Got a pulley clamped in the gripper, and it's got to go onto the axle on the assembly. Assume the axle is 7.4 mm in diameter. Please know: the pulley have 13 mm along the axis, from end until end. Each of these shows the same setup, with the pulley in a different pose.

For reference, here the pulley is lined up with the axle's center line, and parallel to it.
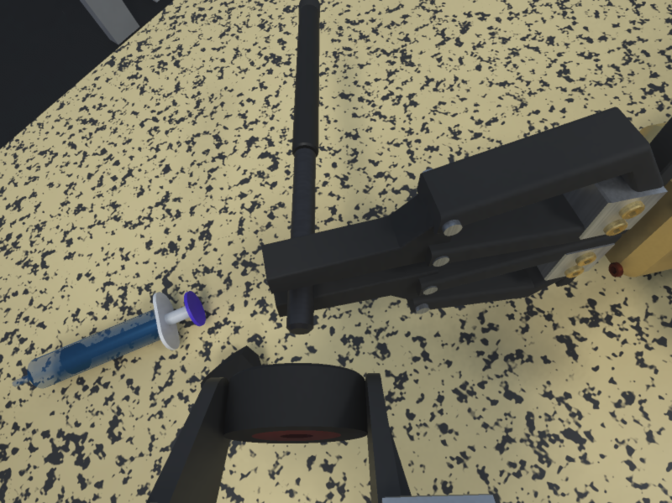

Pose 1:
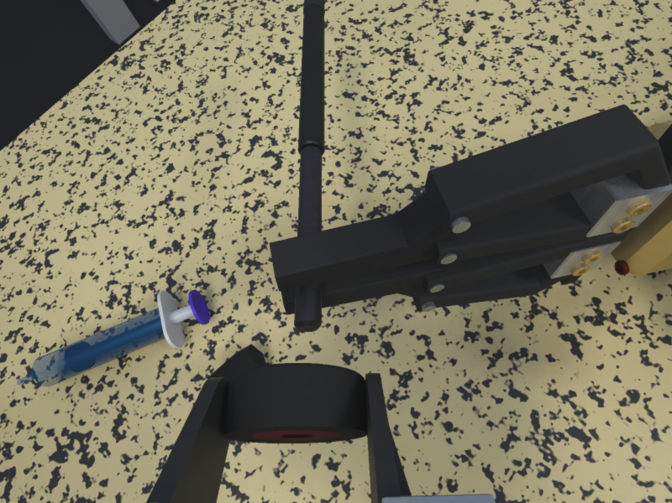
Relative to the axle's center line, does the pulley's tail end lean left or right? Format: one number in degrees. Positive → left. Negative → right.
0.0
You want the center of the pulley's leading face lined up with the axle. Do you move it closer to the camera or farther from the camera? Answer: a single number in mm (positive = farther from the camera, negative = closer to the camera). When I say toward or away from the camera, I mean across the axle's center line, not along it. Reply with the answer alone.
-0.4
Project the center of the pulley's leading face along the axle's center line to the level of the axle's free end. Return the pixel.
(299, 329)

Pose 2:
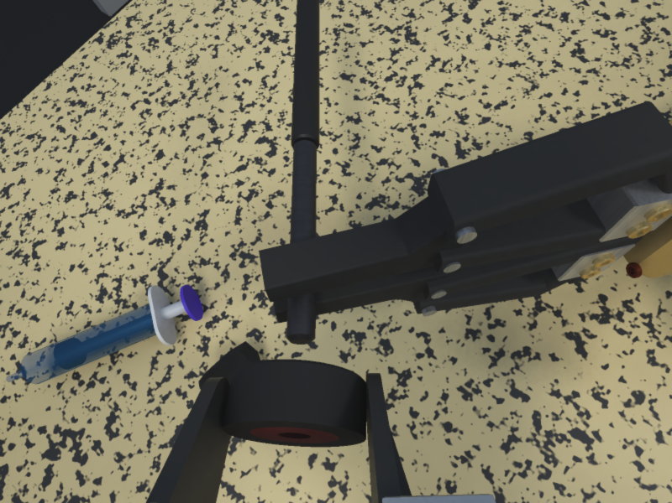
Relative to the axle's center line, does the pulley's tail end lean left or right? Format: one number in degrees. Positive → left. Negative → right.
+4.7
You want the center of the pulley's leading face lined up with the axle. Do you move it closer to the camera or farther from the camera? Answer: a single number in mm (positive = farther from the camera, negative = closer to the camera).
-4.8
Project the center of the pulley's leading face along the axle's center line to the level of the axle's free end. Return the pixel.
(301, 346)

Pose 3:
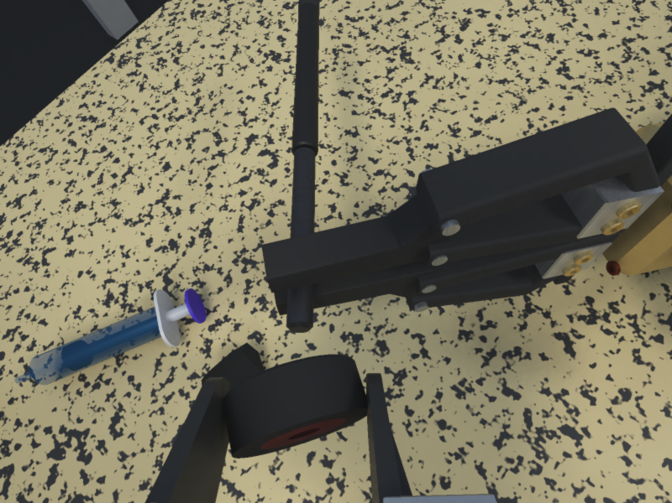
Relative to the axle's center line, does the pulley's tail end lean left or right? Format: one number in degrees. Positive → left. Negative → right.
-16.1
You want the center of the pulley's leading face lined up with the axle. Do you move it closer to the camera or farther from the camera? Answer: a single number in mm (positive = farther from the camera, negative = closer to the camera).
+0.9
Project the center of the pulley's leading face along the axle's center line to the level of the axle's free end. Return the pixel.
(292, 328)

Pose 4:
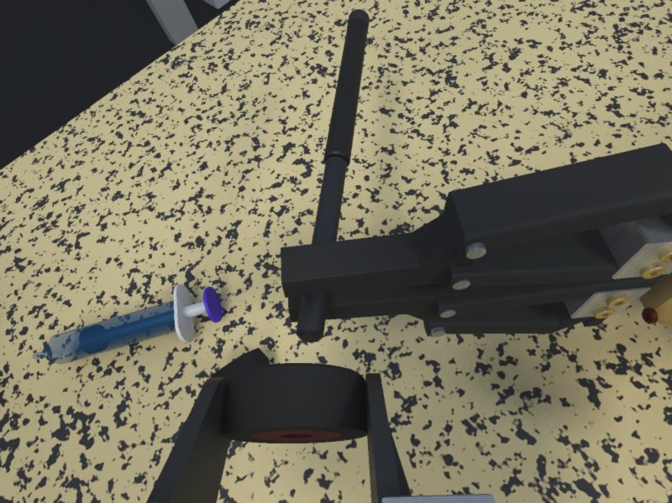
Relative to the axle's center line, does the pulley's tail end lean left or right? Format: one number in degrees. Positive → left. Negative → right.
-7.6
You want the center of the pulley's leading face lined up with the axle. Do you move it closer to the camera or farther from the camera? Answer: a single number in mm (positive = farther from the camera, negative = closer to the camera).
-1.2
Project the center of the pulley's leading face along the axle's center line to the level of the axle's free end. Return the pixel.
(304, 339)
